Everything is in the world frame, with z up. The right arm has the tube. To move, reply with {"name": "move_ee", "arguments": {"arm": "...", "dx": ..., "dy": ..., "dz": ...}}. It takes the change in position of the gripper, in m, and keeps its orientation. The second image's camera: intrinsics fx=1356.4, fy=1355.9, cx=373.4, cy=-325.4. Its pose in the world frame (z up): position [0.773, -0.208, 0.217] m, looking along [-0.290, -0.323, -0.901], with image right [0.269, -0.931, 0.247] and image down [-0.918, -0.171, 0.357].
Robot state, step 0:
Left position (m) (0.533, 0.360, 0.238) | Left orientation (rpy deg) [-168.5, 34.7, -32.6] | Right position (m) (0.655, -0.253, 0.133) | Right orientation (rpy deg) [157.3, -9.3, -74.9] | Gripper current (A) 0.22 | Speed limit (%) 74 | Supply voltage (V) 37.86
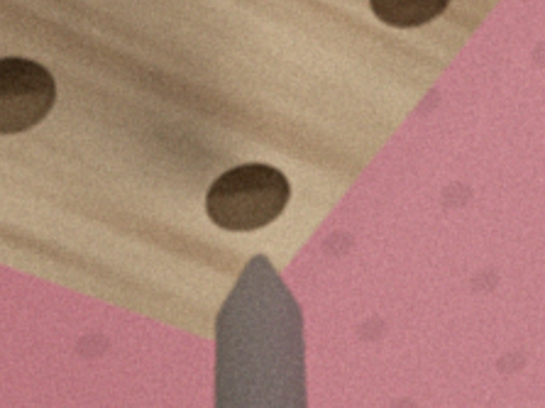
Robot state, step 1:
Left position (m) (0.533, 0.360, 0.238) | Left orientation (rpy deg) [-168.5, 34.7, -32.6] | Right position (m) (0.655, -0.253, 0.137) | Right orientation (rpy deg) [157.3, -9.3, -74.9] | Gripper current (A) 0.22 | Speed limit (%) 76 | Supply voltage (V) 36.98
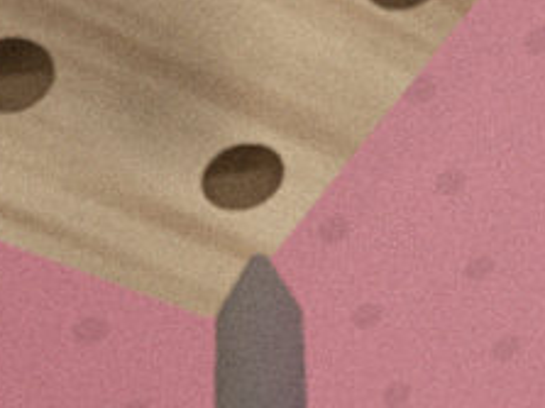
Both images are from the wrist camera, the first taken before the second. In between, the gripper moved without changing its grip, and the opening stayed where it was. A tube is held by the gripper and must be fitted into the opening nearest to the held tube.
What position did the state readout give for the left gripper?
(0.533, 0.360, 0.238)

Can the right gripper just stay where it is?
{"name": "move_ee", "arguments": {"arm": "right", "dx": 0.000, "dy": 0.000, "dz": 0.000}}
